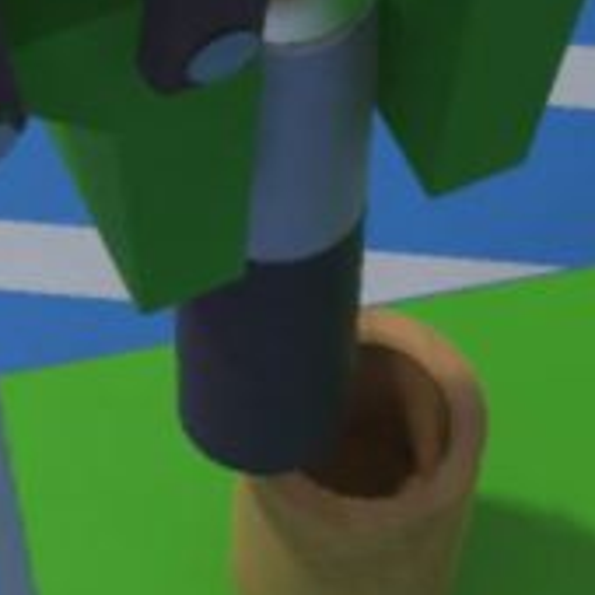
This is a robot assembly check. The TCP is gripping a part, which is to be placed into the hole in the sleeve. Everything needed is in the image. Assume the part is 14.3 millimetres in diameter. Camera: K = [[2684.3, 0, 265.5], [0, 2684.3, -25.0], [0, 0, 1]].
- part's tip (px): (264,404)
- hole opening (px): (364,415)
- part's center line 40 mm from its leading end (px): (274,72)
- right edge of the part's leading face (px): (352,413)
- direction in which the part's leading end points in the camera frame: [-0.02, 0.70, 0.72]
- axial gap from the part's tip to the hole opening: 5 mm
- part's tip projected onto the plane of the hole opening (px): (261,434)

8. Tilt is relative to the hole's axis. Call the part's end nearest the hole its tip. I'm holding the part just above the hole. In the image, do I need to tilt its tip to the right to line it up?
No

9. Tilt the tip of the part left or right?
Left

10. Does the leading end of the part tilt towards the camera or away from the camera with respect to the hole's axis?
towards

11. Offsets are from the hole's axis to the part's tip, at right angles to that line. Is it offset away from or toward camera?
Toward
